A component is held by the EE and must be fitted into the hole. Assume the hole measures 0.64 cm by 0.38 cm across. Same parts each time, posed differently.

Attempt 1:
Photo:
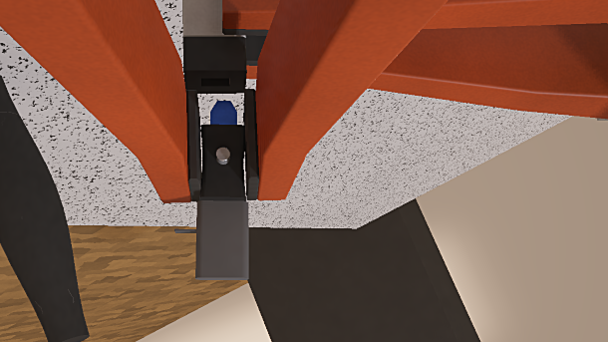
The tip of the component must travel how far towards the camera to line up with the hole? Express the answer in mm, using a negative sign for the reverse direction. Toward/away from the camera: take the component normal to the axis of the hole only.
0.1

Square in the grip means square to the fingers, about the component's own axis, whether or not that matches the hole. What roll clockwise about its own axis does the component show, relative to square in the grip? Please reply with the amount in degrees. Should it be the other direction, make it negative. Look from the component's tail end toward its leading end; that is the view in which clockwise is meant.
0

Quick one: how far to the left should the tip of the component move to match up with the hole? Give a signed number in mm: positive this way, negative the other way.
1.8

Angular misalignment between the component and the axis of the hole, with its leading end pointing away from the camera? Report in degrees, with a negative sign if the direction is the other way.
-2

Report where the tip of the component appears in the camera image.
(224, 102)

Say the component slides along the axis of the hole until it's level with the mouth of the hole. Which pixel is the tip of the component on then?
(223, 82)

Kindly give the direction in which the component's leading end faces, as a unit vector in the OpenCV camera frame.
[-0.01, -0.98, 0.20]

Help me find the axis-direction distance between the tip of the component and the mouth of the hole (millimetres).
4.8

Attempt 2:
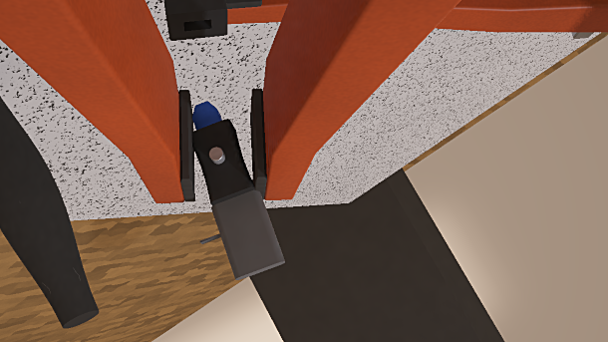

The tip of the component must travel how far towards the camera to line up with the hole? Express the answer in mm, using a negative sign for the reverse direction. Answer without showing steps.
0.1

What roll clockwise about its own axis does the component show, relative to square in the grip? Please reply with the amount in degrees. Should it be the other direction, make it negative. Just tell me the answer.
-12

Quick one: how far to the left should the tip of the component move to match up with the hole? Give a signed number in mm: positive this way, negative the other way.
-1.6

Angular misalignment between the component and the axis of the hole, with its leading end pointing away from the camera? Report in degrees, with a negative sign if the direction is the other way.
0

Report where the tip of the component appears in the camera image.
(202, 104)

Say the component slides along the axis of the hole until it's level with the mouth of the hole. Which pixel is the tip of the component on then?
(191, 26)

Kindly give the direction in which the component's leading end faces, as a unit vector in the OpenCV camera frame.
[-0.33, -0.92, 0.19]

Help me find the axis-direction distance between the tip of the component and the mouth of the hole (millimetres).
19.5

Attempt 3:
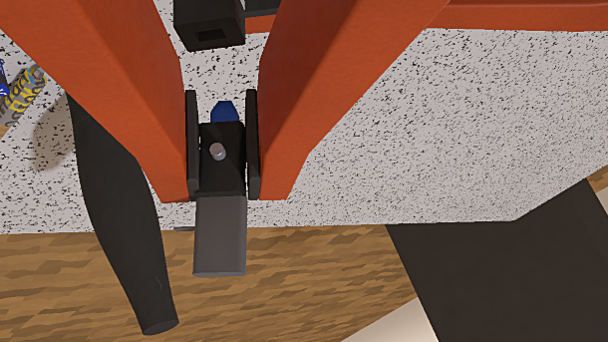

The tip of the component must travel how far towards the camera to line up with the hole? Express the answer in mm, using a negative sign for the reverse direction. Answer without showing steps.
6.9

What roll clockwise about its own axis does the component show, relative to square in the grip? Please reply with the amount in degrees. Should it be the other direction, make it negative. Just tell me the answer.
-12

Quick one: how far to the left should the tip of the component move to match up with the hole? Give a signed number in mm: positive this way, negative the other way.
3.0

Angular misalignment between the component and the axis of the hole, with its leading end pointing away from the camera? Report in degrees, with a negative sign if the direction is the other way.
1

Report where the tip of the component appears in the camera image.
(225, 102)

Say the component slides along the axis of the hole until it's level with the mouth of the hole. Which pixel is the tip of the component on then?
(224, 52)

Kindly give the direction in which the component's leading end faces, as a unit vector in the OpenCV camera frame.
[0.01, -0.96, 0.28]

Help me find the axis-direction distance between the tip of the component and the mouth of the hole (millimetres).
12.8

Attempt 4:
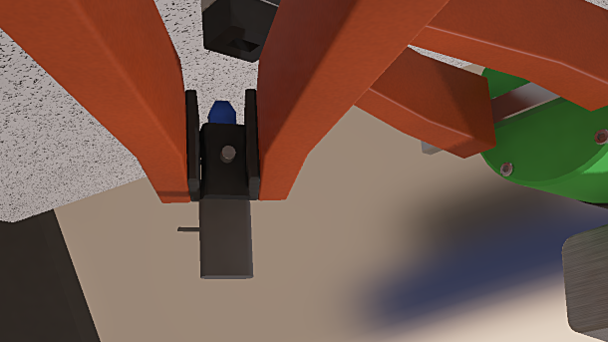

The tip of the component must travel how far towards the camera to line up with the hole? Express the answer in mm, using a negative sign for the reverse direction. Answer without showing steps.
8.0

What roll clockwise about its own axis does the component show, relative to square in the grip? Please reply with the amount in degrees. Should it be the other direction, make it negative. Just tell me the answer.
11

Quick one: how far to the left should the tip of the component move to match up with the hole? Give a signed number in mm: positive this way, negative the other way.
-5.7

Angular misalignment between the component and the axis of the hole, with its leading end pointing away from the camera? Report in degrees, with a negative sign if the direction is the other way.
1

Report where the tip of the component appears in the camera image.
(221, 102)

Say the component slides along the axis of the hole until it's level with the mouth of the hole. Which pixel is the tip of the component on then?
(218, 63)

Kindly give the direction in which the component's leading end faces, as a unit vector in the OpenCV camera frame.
[-0.05, -0.97, 0.23]

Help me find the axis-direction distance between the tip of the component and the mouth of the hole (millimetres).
9.3

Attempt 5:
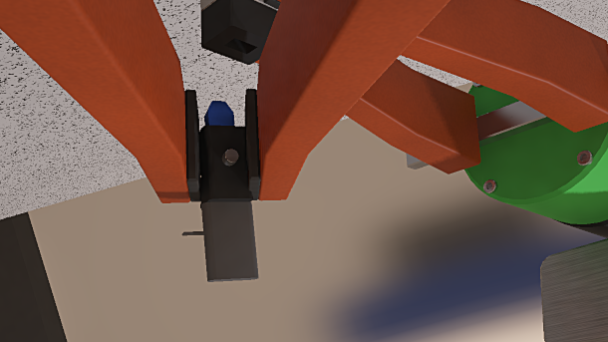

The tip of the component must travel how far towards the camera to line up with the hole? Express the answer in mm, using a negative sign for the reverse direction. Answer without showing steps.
6.7

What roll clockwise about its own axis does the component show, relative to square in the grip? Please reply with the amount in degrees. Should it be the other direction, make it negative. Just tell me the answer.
17

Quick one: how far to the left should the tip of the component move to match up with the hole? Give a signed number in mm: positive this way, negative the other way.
-5.5

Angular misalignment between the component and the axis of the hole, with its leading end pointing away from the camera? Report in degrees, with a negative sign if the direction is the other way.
-4

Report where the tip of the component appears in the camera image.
(217, 102)

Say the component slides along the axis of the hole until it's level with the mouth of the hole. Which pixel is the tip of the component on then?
(216, 61)

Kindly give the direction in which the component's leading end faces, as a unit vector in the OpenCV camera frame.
[-0.10, -0.98, 0.16]

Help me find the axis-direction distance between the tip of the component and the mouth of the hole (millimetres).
10.0
